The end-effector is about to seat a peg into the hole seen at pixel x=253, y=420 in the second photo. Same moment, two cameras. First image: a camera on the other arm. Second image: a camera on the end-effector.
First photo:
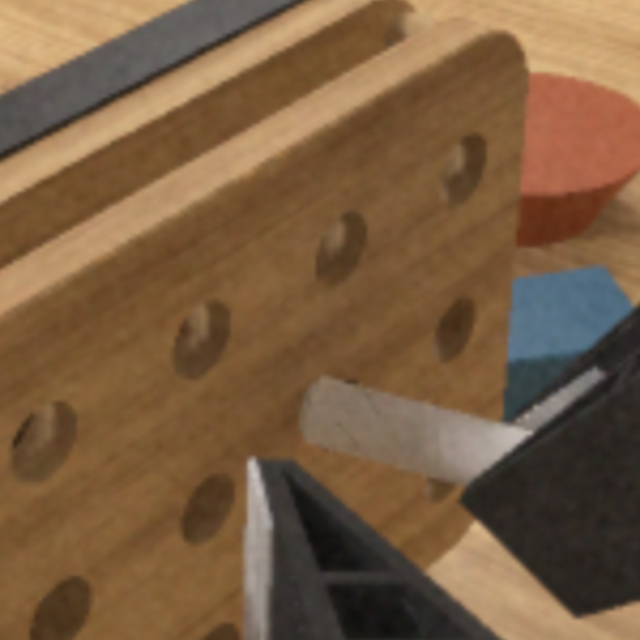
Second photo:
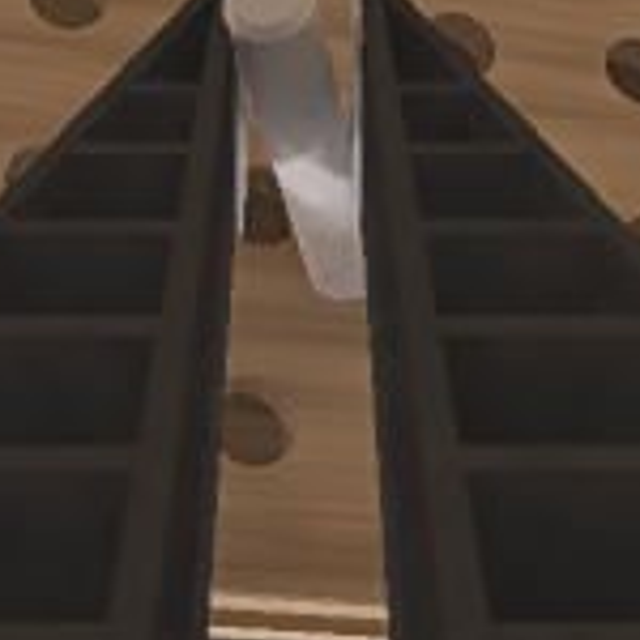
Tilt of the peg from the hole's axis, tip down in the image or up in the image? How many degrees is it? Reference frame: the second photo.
6° down

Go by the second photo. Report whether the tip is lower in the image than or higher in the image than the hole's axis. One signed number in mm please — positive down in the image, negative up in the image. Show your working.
Tip at (346, 270), hole at (253, 420)
Gap along the axis ≈ 2.3 mm
Pushed straight in, it lands at (340, 278)
Its miss has a component of 148.0 px up in the image
Scale that way ≈ 9.81 px/mm
Offset = 148.0 / 9.81 = 15.1 mm
So: -15.1

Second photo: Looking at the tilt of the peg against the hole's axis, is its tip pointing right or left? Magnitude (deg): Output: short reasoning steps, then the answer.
Tip at (346, 270)
30 mm back along its center line: (301, 115)
If it were straight, that would be at (432, 148)
The difference has a component of 124.4 px left
At about 11.1 px/mm, that's 124.4 / 11.1 = 11.2 mm
Its rear end leans asin(11.2 / 30) = 22° that way, so its tip points right
So: 22° right
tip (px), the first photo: (306, 407)
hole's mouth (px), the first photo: (341, 250)
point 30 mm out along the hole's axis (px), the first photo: (580, 351)
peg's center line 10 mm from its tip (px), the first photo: (394, 431)
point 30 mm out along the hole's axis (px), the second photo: (328, 317)
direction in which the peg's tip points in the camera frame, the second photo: [0.15, 0.62, 0.77]
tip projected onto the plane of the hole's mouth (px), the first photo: (290, 399)
